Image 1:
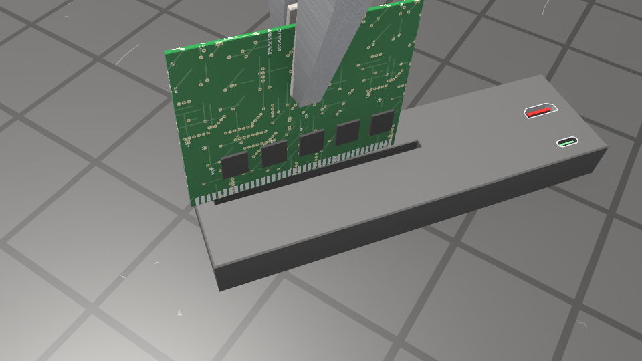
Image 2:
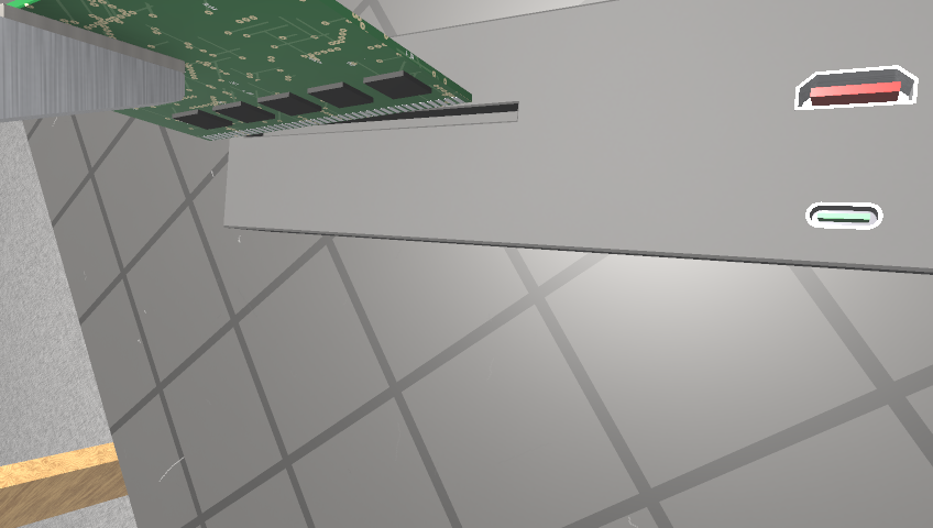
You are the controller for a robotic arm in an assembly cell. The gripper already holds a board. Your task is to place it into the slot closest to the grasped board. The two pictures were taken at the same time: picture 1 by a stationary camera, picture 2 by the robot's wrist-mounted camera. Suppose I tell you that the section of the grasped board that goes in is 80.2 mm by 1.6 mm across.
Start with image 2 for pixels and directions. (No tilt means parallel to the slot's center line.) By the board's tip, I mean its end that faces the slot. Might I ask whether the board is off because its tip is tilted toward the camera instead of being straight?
No
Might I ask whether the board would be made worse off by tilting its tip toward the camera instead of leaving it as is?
No
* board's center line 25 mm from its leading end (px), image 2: (237, 84)
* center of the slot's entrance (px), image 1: (322, 170)
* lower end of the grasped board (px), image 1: (298, 172)
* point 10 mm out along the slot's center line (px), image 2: (328, 112)
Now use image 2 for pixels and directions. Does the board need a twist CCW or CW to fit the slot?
It needs a 4° twist CW.
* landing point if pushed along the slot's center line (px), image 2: (330, 123)
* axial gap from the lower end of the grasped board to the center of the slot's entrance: 2.3 mm
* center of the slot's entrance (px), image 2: (359, 122)
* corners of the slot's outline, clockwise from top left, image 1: (213, 197), (417, 140), (421, 146), (215, 204)
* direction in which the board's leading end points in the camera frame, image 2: [0.49, 0.09, 0.87]
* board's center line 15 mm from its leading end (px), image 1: (299, 143)
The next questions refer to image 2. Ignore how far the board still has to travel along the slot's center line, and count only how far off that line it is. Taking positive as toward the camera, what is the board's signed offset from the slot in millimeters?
-9.1 mm
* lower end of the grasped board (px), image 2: (323, 121)
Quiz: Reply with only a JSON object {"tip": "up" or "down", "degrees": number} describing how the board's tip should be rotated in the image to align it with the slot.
{"tip": "up", "degrees": 4}
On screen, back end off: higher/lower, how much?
Higher, 4°
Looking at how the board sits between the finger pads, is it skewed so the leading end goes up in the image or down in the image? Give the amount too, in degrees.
6 deg down
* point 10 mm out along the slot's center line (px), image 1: (323, 153)
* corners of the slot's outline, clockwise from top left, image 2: (245, 124), (516, 102), (515, 120), (244, 136)
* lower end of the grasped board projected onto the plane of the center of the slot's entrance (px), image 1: (298, 176)
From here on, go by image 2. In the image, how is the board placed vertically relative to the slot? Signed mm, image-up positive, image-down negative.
-2.2 mm
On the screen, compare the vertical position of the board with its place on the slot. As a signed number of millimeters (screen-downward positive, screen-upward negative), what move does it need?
-2.2 mm
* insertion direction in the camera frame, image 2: [0.53, 0.03, 0.85]
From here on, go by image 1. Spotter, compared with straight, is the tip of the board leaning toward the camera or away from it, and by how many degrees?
Toward the camera, 4°
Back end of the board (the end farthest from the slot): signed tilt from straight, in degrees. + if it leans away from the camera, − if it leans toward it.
4°
